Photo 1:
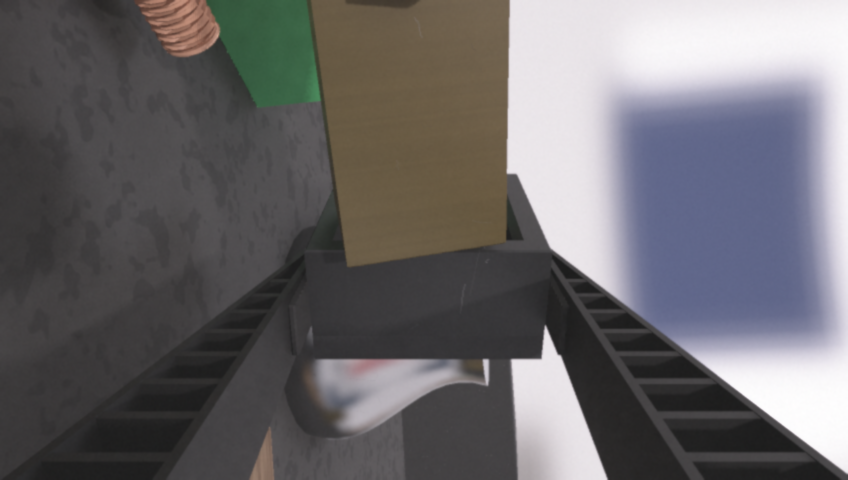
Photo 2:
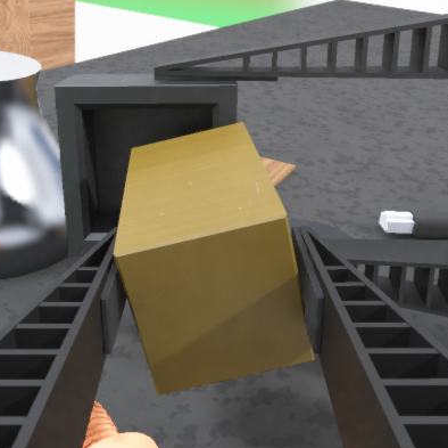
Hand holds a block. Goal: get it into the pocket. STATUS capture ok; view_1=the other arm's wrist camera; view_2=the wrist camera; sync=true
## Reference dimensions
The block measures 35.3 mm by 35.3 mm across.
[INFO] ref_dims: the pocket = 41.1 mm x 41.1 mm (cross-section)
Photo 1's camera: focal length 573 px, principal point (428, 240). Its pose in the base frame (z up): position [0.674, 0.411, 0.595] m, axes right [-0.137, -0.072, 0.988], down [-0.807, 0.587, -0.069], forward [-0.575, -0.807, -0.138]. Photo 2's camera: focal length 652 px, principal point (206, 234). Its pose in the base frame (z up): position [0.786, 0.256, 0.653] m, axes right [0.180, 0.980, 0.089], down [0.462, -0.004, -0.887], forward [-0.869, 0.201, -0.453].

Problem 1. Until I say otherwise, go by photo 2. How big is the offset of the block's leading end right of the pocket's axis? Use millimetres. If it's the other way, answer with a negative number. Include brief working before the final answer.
Tip at (199, 187), pocket at (148, 174)
Gap along the axis ≈ 2.1 mm
Pushed straight in, it lands at (199, 185)
Its miss has a component of 52.2 px right
Scale that way ≈ 3.11 px/mm
Offset = 52.2 / 3.11 = 16.8 mm
Answer: +16.8

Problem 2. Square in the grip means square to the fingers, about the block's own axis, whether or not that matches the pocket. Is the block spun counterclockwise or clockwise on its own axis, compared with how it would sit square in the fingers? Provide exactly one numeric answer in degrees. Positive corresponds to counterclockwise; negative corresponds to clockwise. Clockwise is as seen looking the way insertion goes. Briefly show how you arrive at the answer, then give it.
Across its tip, its midline runs from (148, 199) to (252, 175)
Square in the fingers, that would run from (146, 188) to (253, 186)
So it's rolled about 12° counterclockwise
Answer: +12

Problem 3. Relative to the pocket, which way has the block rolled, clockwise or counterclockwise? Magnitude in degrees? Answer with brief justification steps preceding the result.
Across its tip, its midline runs from (148, 199) to (252, 175)
Matched to the pocket, that would run from (146, 188) to (253, 186)
So it's rolled about 13° counterclockwise
Answer: Counterclockwise, 13°

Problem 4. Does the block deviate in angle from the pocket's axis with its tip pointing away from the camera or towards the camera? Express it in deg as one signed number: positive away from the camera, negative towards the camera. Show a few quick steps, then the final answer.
If it were straight, the block would be seen about 16° from end-on
It's seen about 19° from end-on
Its back end leans 19 - 16 = 3° away from the camera, so its tip points towards the camera
Answer: -3

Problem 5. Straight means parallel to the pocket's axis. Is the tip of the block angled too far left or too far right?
Too far left
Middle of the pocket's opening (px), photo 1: (428, 205)
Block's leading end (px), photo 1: (412, 221)
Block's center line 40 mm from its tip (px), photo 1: (401, 52)
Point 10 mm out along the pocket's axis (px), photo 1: (428, 170)
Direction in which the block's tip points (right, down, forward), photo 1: [0.05, 0.88, 0.47]
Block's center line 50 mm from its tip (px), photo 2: (209, 252)
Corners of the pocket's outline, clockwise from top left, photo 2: (80, 110), (212, 109), (213, 234), (89, 235)
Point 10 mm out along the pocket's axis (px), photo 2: (146, 182)
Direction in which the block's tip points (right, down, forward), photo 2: [-0.06, -0.39, 0.92]
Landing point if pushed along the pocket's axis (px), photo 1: (413, 229)

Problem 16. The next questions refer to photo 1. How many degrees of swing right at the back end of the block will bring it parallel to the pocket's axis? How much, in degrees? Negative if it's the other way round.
+3

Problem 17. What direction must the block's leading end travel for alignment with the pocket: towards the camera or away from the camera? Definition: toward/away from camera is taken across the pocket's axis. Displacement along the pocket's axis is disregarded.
Away
